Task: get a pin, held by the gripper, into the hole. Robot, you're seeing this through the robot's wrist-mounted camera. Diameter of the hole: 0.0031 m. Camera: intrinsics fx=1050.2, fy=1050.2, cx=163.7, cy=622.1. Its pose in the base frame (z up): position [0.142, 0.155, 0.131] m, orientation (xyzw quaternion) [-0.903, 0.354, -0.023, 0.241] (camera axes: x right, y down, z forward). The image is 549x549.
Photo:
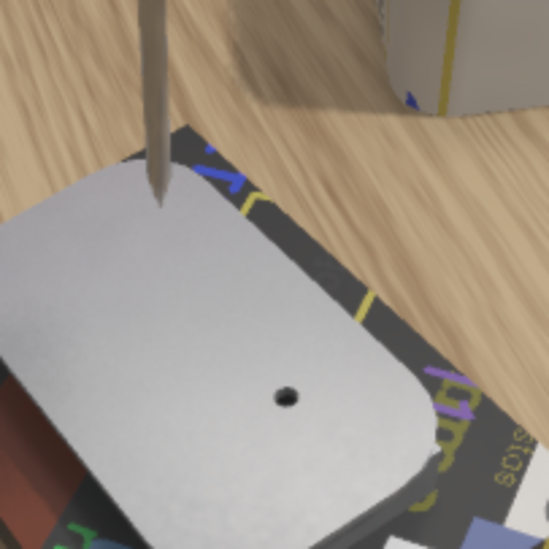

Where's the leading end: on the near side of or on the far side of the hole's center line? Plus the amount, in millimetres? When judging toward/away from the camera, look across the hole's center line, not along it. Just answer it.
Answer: near side, 6.1 mm
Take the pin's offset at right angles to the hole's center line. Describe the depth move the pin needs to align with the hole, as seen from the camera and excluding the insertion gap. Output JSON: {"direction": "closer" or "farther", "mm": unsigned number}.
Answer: {"direction": "farther", "mm": 6.1}
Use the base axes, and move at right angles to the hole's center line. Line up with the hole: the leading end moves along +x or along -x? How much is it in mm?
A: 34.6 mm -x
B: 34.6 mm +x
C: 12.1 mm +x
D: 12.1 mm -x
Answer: C
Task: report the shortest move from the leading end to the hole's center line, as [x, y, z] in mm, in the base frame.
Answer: [12.1, -1.8, 0.0]
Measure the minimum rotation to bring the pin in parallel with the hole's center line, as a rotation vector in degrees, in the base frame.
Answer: [-1, -6, 0]
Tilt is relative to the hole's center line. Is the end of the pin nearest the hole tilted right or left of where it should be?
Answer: left
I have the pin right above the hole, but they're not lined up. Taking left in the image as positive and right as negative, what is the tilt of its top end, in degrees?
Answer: -6°
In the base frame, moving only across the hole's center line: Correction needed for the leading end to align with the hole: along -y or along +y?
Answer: -y
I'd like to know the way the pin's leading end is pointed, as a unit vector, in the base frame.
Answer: [-0.11, 0.02, -0.99]
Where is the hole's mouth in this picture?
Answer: [286, 397]
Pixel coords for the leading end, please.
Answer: [160, 207]
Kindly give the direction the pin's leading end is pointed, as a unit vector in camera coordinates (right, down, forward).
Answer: [0.03, 0.51, 0.86]
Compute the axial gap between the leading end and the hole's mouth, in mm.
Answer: 35.3 mm
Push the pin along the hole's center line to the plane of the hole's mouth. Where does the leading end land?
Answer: [200, 449]
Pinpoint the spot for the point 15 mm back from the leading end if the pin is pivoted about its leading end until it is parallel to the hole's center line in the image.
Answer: [133, 46]
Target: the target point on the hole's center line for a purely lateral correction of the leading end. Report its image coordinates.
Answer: [275, 143]
